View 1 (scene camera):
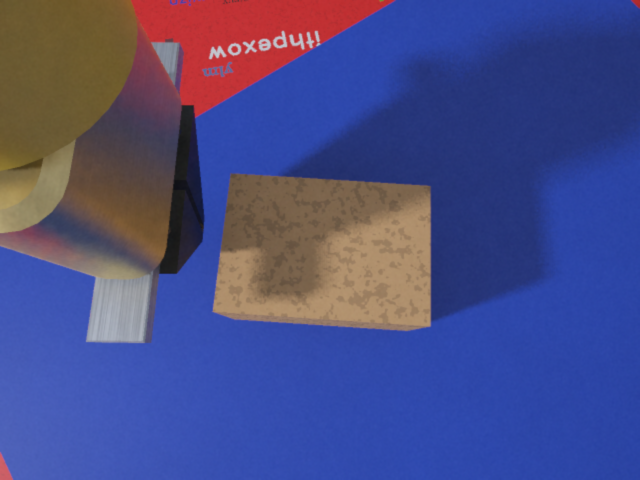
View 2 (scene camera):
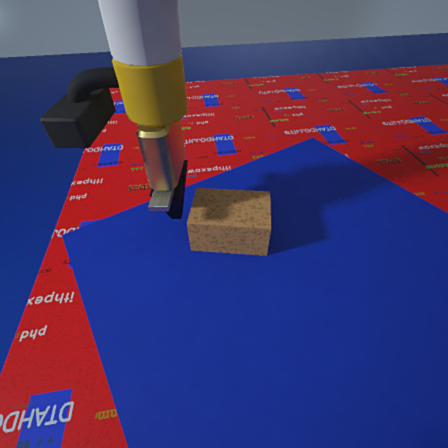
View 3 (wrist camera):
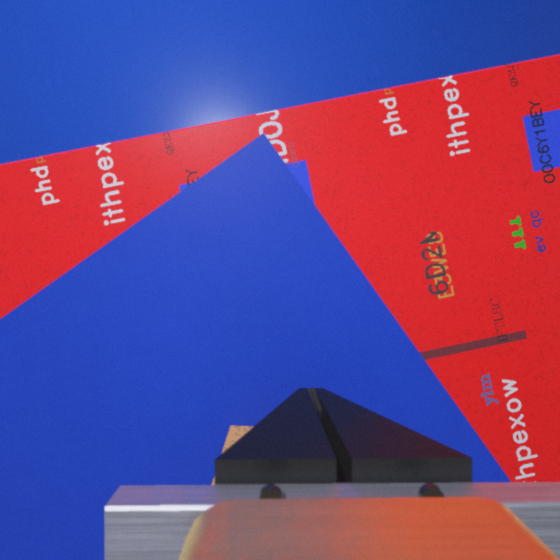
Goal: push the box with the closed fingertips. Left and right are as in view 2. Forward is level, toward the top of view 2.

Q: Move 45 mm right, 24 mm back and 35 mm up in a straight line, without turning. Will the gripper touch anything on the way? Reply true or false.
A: true
